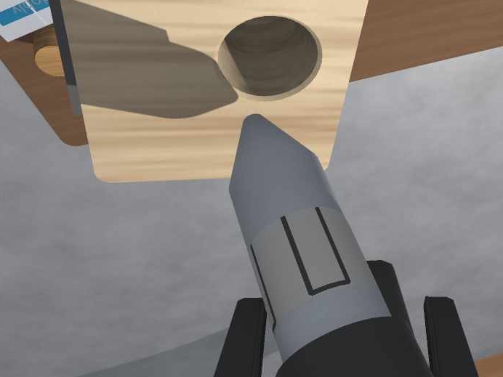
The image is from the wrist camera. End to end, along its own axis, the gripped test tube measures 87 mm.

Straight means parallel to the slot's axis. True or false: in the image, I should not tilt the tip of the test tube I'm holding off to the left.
True
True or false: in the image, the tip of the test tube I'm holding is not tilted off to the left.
False
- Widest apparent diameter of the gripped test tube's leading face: 22 px
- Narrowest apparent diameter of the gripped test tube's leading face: 15 px
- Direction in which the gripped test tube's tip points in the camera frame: [-0.36, -0.71, 0.61]
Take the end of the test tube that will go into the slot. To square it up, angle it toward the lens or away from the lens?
Away from the lens
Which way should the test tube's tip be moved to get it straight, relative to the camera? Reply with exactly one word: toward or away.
away
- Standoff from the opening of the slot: 9.2 mm
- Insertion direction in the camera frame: [-0.21, -0.73, 0.66]
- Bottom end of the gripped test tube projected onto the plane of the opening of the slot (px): (250, 100)
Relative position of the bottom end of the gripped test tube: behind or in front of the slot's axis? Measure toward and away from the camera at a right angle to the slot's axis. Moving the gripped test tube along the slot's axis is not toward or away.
Behind
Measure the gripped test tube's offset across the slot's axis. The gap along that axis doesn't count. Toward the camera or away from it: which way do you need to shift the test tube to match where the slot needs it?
Toward
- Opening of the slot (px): (269, 61)
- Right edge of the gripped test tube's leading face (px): (263, 118)
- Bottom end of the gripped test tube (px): (253, 121)
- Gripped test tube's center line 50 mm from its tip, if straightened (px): (275, 270)
